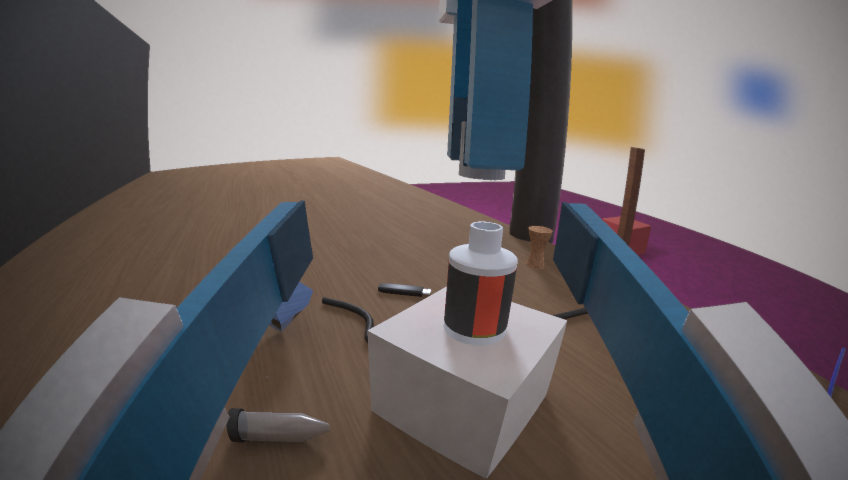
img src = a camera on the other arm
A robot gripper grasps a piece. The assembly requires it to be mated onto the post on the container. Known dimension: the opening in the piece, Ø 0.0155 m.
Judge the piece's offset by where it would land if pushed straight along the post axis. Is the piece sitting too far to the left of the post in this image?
Yes
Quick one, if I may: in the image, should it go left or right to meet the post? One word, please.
right
